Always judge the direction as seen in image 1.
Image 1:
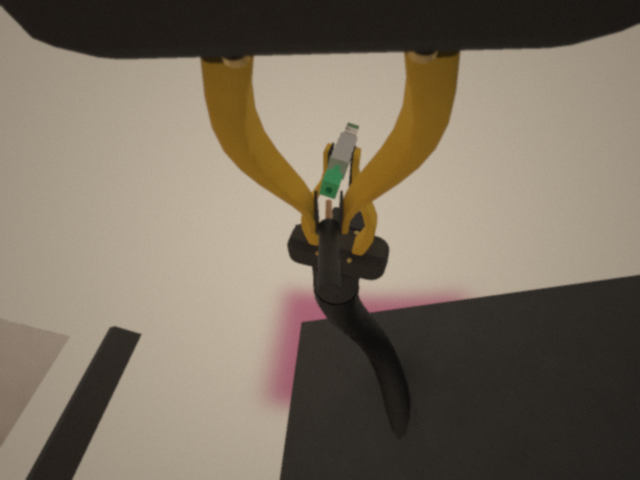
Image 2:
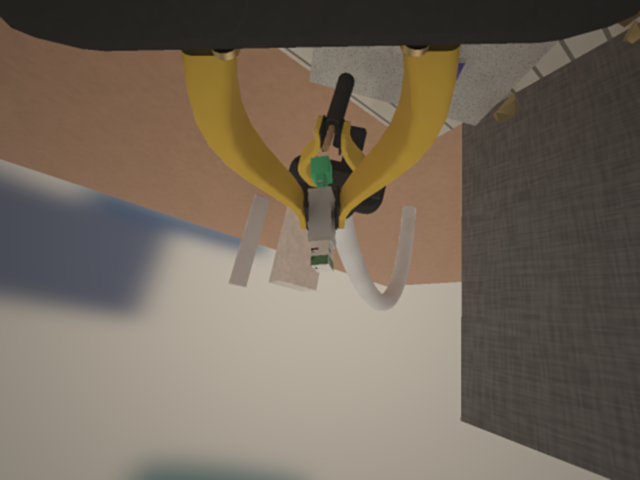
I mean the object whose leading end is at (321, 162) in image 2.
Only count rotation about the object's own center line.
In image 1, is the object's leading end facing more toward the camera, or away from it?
Toward
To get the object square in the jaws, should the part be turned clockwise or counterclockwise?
Counterclockwise
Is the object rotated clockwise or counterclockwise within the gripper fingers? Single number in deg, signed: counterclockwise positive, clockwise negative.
-11.0
